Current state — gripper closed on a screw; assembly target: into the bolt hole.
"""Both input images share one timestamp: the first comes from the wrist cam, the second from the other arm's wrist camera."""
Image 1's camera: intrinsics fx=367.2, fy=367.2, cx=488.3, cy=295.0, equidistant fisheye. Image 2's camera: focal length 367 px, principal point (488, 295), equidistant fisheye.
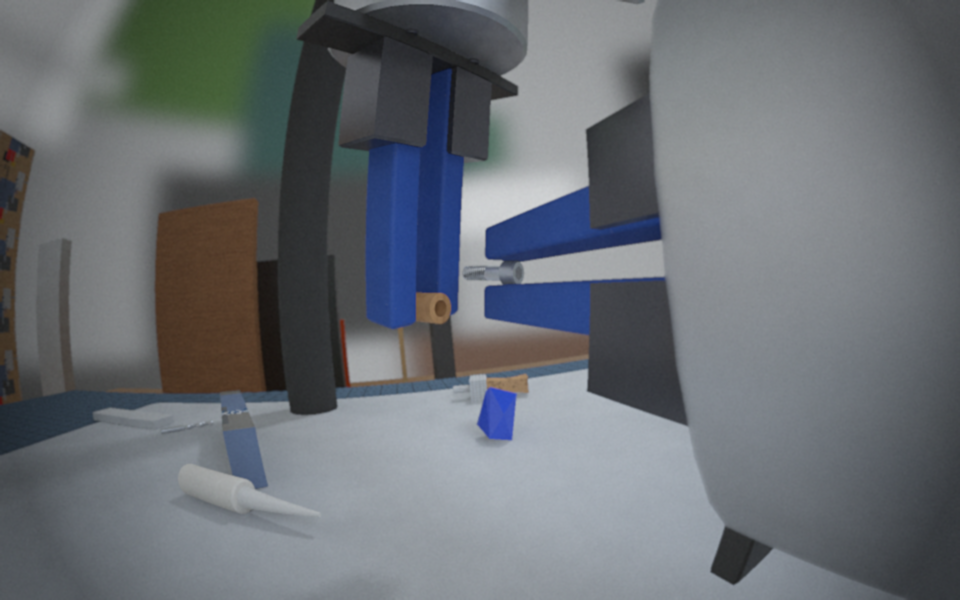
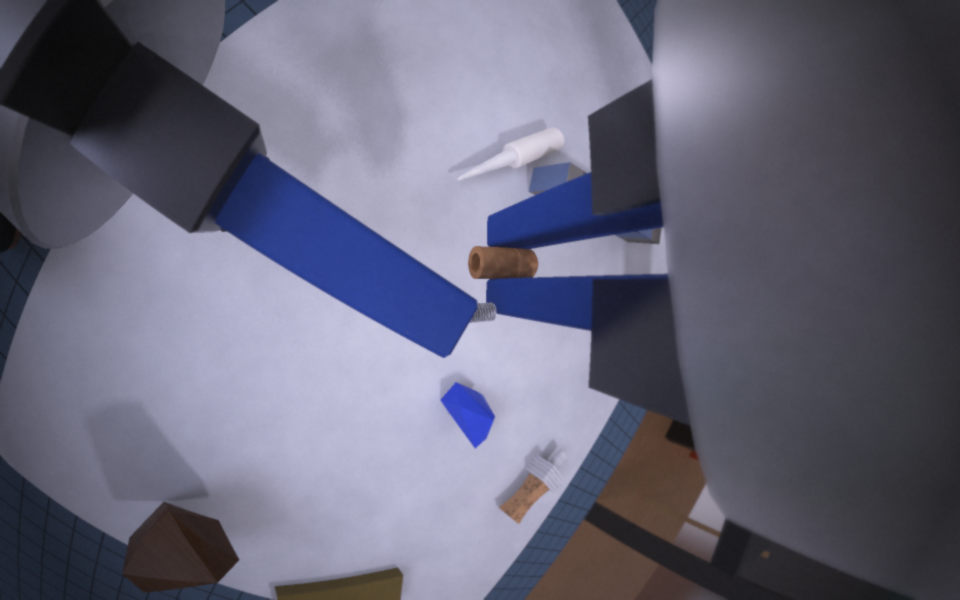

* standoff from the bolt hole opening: 0 mm

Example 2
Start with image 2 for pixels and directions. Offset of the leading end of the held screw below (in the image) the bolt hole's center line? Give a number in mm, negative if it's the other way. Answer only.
16

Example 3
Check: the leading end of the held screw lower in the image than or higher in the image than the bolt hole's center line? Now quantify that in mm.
16 mm lower

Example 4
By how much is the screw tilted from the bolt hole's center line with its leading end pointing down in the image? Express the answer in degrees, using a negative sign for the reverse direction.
-1
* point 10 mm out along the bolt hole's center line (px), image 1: (460, 309)

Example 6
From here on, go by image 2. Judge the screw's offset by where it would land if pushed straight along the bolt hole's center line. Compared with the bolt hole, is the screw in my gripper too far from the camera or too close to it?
It's too close to the camera.

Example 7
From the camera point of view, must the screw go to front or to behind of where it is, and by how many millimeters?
To behind, 12 mm
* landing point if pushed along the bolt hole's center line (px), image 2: (493, 311)
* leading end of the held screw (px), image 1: (466, 273)
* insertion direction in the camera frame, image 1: [-0.80, -0.02, 0.60]
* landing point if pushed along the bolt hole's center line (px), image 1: (466, 273)
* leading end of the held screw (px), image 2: (492, 311)
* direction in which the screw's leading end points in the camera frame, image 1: [-0.81, -0.03, 0.58]
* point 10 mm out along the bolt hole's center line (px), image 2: (448, 261)
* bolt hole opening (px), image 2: (475, 262)
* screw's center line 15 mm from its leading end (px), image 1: (497, 273)
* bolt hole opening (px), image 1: (440, 308)

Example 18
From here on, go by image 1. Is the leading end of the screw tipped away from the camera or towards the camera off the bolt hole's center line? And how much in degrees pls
1° towards
